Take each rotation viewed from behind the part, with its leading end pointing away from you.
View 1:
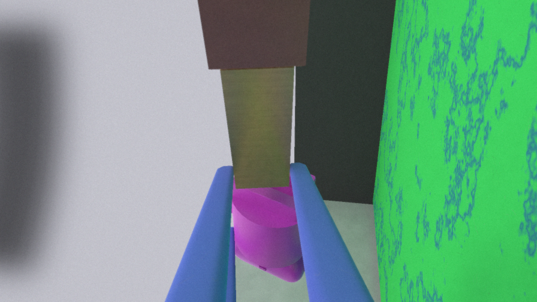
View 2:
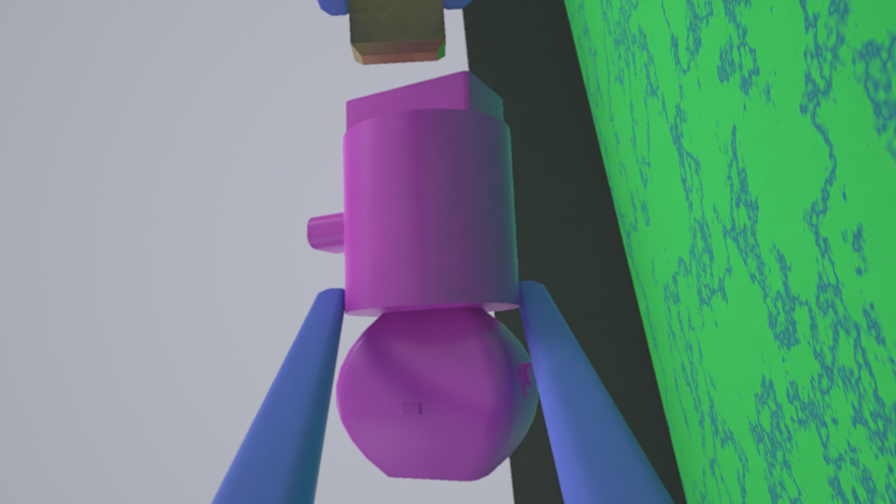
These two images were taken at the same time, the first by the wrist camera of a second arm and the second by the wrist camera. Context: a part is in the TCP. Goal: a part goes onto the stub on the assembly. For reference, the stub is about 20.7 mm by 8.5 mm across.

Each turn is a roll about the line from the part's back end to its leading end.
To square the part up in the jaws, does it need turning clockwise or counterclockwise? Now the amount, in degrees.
29° clockwise
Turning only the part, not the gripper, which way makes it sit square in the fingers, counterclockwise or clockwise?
Clockwise
